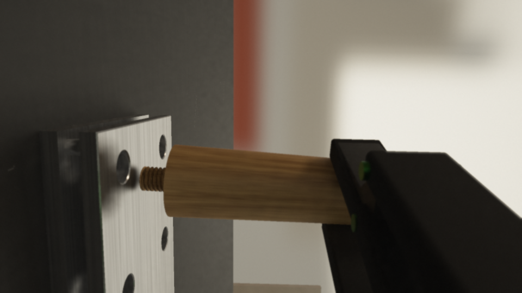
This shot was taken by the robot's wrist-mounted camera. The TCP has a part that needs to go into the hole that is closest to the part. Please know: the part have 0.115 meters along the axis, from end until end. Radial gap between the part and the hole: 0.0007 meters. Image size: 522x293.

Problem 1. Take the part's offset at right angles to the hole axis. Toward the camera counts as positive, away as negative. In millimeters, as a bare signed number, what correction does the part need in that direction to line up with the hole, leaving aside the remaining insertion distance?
15.4
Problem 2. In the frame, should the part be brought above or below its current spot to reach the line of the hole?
Above
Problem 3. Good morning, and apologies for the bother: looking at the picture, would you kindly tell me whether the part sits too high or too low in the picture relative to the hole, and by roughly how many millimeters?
Too low, by 4.0 mm
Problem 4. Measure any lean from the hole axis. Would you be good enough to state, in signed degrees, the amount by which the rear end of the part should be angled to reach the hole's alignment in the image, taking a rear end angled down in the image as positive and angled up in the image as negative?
-2°
